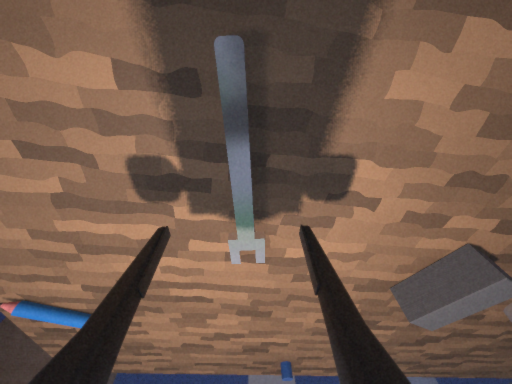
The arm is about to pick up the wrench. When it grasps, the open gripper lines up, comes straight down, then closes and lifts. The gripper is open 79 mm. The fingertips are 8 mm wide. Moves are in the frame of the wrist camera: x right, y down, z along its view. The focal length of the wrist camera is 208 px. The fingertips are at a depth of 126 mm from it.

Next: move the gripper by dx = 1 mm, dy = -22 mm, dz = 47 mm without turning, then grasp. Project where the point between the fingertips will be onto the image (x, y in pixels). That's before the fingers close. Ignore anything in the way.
(241, 193)

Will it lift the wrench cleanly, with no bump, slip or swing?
Yes.

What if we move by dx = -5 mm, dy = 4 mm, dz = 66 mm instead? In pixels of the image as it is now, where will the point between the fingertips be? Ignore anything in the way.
(237, 221)

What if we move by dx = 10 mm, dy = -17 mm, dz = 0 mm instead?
(252, 201)
